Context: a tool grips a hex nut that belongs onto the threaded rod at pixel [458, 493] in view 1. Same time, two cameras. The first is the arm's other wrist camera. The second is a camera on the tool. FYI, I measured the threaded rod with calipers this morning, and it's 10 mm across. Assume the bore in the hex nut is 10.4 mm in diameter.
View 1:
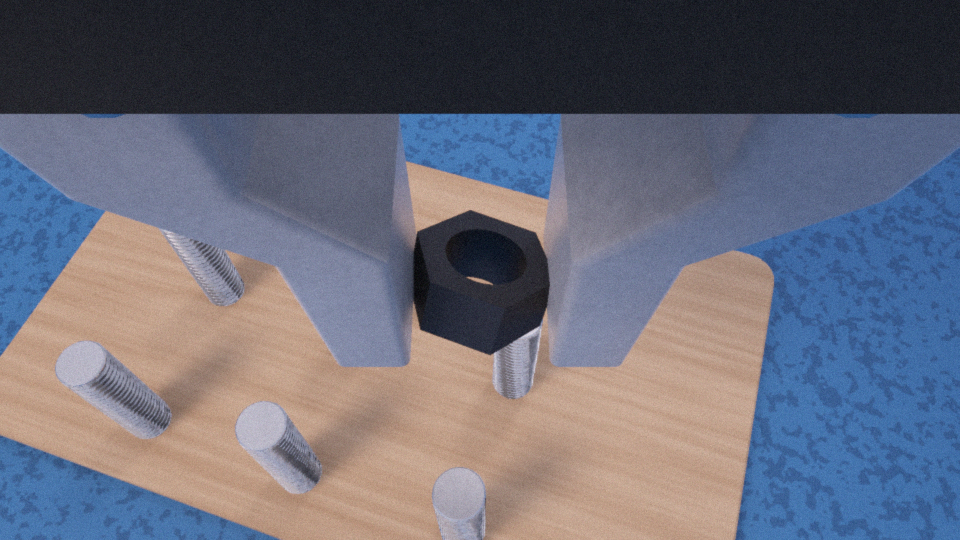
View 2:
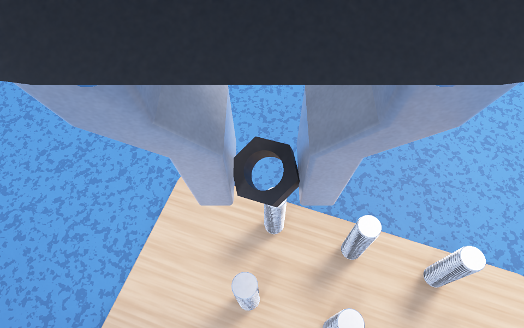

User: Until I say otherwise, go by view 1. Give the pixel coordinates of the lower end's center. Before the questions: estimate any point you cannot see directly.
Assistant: (473, 303)

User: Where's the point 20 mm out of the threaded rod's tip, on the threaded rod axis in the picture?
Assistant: (455, 463)

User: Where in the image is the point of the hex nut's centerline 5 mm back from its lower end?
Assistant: (480, 276)

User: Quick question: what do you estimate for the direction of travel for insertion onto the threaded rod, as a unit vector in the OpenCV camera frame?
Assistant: [0.00, 0.50, 0.87]

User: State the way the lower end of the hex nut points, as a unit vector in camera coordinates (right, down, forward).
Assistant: [-0.20, 0.74, 0.65]

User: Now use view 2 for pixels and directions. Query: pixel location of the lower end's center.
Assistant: (269, 175)

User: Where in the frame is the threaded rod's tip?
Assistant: (275, 196)

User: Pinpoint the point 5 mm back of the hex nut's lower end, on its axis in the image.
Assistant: (266, 172)

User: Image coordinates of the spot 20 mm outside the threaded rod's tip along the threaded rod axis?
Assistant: (276, 174)

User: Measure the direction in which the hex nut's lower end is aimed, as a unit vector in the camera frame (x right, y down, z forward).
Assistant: [0.20, 0.19, 0.96]

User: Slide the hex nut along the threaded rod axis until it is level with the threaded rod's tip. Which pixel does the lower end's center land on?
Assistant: (268, 229)

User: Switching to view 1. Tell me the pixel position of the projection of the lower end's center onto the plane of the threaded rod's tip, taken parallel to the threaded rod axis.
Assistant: (475, 417)

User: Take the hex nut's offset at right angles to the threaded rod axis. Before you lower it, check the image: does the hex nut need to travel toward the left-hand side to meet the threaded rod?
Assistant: Yes

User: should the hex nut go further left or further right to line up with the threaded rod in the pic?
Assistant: further left

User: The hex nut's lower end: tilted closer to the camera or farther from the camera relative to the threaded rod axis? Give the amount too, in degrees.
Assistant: Closer, 18°

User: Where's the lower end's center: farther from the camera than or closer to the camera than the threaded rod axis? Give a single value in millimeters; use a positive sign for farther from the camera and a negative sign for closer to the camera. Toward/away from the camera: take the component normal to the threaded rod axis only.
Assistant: 14

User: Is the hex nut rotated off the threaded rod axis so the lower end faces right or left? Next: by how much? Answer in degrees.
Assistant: Left, 13°

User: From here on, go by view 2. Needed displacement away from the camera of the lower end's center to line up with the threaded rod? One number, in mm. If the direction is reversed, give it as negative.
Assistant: 14

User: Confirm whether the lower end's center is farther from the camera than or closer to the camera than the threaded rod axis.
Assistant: Closer
